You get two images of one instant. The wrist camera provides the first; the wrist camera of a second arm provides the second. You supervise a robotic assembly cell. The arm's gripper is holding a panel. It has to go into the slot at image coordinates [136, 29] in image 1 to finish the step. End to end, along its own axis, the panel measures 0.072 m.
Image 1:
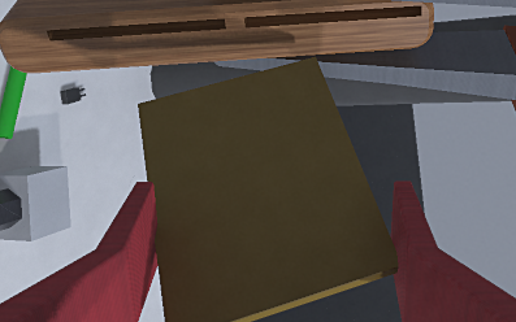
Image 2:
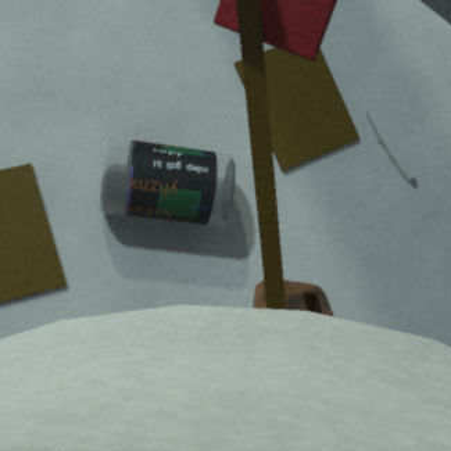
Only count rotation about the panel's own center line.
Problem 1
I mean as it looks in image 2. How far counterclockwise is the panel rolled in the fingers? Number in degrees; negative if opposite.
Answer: +4.4
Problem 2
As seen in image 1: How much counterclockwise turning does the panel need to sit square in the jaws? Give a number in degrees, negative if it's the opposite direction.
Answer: -4.4
